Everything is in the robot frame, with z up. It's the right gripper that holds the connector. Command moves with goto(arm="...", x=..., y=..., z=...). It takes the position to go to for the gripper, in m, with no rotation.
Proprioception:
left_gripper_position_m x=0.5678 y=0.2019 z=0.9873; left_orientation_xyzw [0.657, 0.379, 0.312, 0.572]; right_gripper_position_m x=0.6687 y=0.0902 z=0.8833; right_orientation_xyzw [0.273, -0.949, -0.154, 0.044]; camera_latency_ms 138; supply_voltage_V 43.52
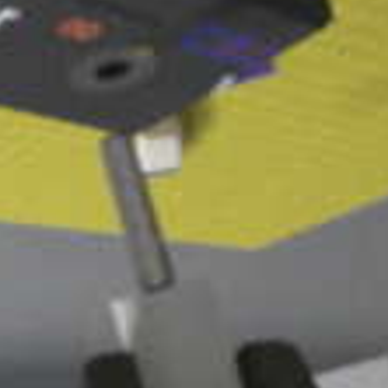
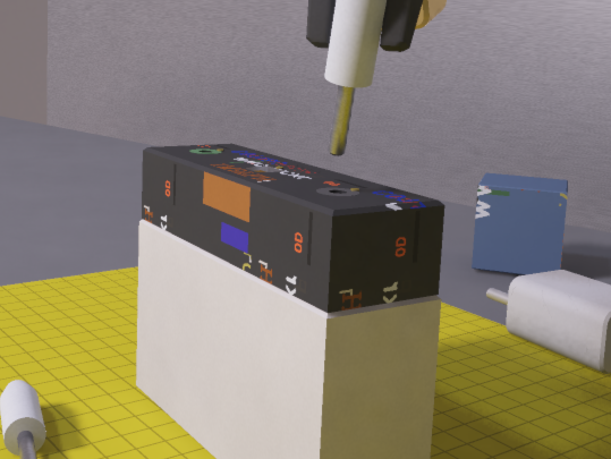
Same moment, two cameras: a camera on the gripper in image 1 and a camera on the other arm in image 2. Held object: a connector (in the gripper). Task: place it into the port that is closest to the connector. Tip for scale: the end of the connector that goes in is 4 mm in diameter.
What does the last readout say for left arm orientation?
[0.657, 0.379, 0.312, 0.572]
